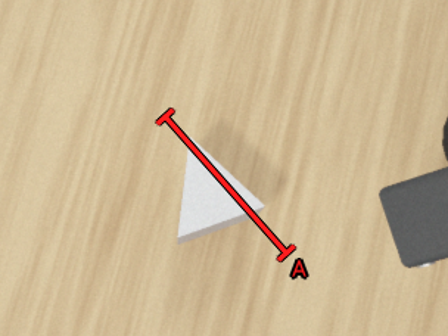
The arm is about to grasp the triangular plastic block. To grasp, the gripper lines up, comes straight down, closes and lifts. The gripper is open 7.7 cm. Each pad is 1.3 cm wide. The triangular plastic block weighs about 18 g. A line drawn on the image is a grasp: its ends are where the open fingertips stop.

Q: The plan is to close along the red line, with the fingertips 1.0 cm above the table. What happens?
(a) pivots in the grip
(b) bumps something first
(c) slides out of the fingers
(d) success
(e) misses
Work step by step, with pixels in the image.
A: Open fingertips: (165, 116) and (286, 253)
Way in: clear.
The fingers overlap it by 2.1 cm from their tips.
Width at the pads: 3.9 cm
Once gripped, the pads press on it head-on.
Weight: about 18 g
Center of mass: (209, 199), 0.9 cm horizontally from the middle of where it's gripped
The pads can hold that.
Answer: d
